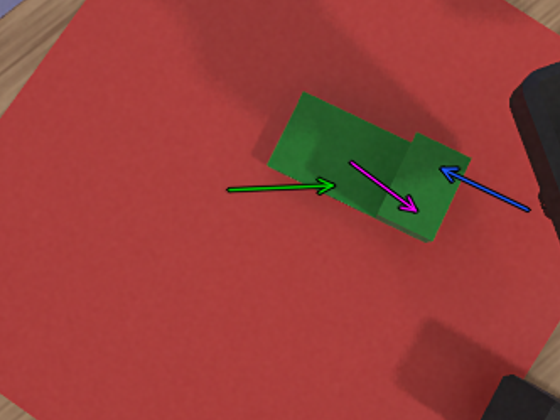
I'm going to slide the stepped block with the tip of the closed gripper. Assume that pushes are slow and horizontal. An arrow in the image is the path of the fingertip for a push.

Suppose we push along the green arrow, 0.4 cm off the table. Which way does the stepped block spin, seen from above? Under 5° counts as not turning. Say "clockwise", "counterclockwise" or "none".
clockwise
